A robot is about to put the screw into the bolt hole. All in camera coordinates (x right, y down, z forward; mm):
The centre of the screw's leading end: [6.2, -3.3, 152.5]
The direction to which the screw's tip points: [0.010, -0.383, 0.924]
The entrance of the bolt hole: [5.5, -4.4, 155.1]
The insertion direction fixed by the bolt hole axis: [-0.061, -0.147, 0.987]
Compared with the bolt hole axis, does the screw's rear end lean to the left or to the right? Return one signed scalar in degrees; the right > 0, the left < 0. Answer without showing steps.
-4
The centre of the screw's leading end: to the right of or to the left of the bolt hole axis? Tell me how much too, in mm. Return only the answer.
0.6 mm right
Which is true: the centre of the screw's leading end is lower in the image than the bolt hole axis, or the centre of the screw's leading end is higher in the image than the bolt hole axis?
Lower
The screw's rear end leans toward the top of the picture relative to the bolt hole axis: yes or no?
No
